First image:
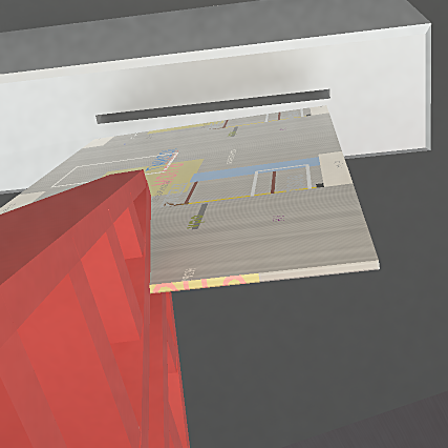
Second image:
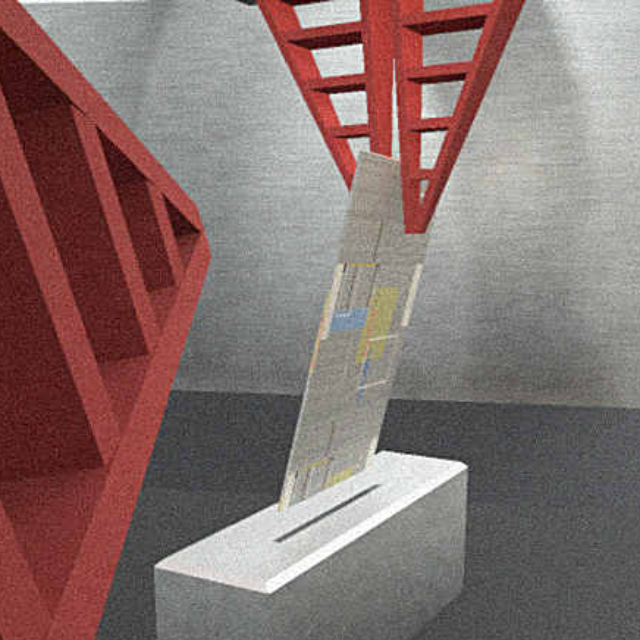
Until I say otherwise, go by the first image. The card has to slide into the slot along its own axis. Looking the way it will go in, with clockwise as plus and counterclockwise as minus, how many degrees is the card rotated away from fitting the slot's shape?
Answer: -3.1°
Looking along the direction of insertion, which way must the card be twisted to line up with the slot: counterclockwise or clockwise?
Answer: clockwise
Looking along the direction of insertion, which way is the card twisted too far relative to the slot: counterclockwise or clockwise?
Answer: counterclockwise
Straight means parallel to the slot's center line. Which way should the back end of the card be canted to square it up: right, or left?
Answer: It should be canted right.
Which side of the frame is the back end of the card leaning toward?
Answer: Left
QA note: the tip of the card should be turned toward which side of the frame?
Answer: Left
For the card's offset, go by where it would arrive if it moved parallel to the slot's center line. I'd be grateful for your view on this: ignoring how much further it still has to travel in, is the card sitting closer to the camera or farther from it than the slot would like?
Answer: farther
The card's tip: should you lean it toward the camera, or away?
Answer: toward
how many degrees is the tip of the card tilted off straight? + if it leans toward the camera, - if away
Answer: -12.0°
